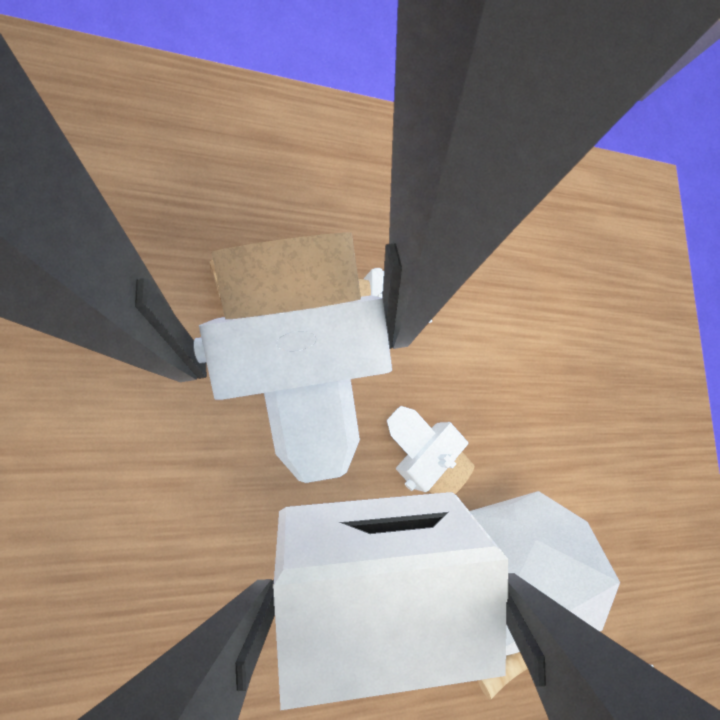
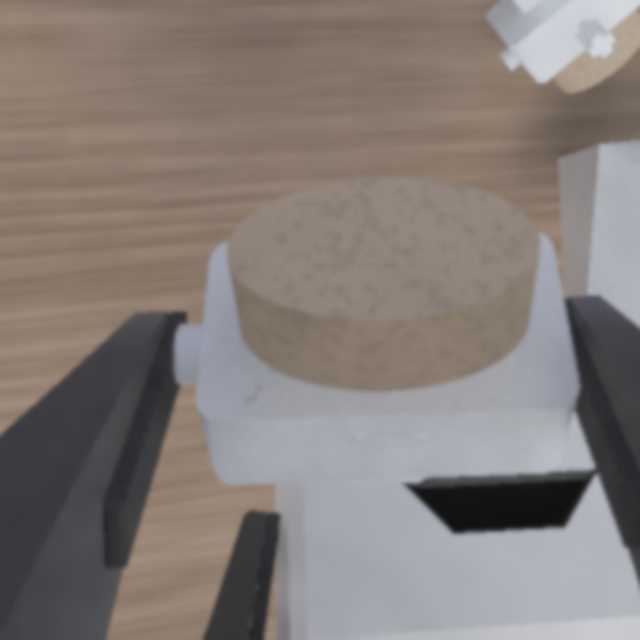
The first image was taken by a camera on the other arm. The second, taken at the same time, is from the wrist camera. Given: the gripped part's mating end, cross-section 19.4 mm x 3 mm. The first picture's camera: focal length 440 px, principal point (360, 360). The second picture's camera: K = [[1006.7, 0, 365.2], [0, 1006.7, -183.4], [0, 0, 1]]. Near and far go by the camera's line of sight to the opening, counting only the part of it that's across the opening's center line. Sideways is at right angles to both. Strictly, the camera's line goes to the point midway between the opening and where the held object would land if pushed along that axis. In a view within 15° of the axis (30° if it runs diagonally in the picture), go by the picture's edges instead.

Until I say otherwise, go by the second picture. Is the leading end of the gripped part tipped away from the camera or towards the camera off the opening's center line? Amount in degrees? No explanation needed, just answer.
away, 5.1 degrees
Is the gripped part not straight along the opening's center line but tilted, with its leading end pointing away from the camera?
yes
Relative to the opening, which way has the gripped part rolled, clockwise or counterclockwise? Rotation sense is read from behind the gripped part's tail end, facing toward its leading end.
clockwise
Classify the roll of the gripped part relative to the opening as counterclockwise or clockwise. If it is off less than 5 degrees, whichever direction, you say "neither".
neither
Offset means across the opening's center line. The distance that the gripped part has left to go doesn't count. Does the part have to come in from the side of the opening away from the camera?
No
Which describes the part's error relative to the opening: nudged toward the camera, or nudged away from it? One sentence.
It's nudged toward the camera.
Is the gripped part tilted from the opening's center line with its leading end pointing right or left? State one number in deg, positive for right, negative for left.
+5.2
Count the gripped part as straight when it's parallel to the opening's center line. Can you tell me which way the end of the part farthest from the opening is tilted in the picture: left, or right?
Left
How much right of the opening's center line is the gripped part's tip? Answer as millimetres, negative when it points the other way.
-14.9
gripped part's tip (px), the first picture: (322, 478)
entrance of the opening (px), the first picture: (398, 523)
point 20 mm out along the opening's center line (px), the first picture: (397, 444)
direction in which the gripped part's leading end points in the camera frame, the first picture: [0.14, 0.97, 0.19]
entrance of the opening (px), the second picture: (504, 502)
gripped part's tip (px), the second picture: (386, 475)
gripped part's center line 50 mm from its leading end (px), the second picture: (384, 260)
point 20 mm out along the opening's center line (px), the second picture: (534, 431)
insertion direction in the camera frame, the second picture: [-0.10, 0.82, 0.56]
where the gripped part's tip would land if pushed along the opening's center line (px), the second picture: (374, 522)
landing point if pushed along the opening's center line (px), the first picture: (324, 534)
